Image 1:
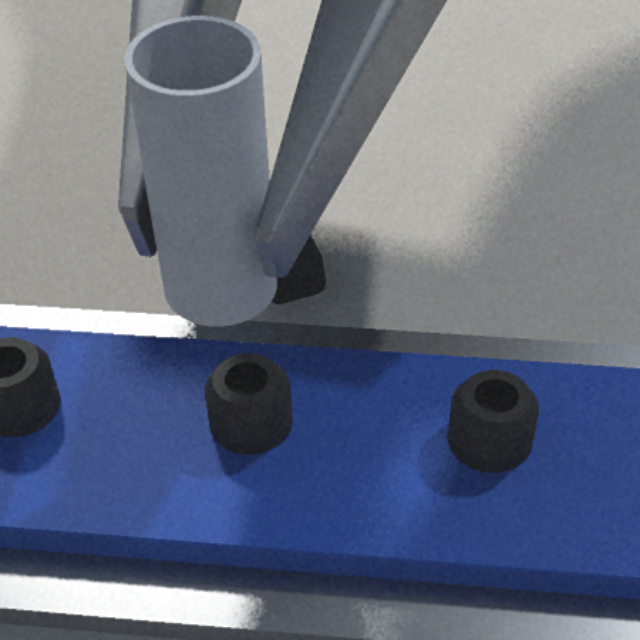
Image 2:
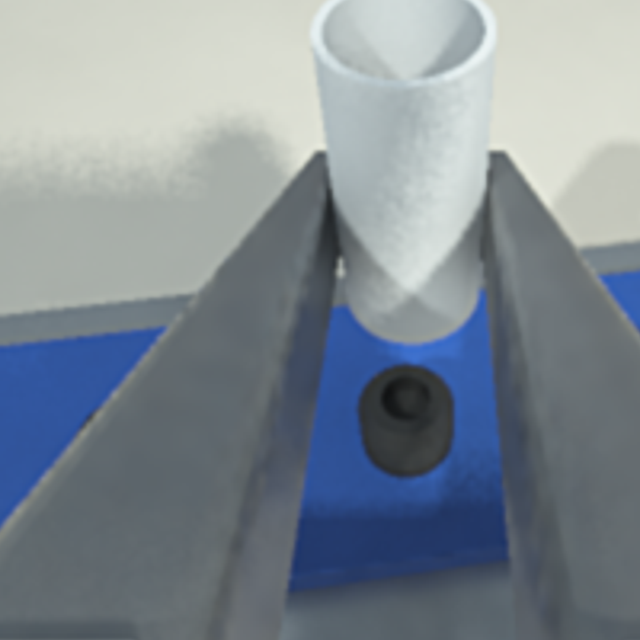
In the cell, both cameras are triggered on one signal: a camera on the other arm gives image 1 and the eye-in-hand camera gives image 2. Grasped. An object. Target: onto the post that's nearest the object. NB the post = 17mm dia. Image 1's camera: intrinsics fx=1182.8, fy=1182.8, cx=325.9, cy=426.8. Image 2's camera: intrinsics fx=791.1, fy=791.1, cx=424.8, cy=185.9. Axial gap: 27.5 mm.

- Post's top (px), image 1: (246, 378)
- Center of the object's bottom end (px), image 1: (220, 286)
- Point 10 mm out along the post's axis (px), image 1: (242, 343)
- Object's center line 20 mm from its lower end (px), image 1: (210, 197)
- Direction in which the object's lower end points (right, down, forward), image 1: [0.02, 0.62, 0.78]
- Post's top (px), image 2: (405, 397)
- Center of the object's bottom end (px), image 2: (412, 287)
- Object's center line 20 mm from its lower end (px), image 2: (409, 197)
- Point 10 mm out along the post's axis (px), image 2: (403, 367)
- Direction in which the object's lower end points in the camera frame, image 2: [0.01, 0.68, 0.73]
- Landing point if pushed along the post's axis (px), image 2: (416, 380)
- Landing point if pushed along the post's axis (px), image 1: (233, 389)

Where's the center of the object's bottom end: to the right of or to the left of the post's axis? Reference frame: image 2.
Right

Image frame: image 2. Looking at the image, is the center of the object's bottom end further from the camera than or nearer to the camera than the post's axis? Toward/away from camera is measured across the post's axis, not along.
Further
